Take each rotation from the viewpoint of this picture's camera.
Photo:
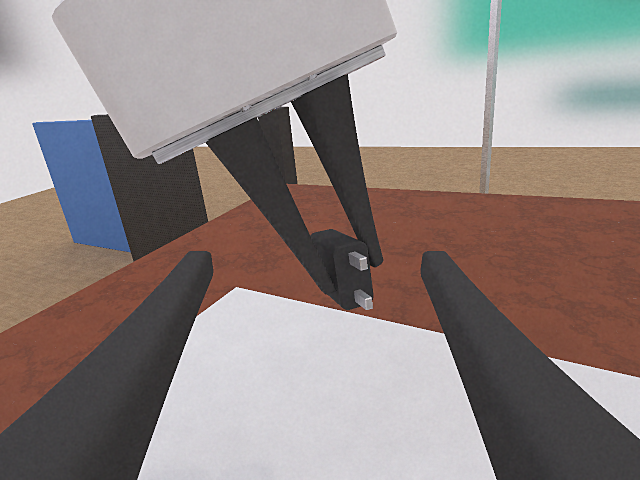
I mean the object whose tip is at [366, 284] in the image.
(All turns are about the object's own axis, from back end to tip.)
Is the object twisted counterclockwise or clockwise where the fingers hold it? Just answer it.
clockwise
